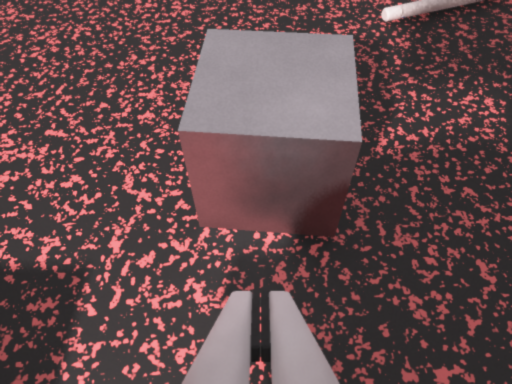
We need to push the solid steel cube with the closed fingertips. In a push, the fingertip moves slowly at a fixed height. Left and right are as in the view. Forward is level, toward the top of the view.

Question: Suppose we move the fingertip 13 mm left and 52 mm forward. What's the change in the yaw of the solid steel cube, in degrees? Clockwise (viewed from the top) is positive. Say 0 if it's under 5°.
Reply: 24

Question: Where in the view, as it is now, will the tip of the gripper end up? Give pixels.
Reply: [225, 169]

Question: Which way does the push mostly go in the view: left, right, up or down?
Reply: up

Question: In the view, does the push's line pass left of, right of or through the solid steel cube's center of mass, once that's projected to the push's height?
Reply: Left of it

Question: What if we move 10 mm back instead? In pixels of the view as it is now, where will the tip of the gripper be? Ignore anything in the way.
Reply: [260, 329]

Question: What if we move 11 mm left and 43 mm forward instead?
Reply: [229, 187]
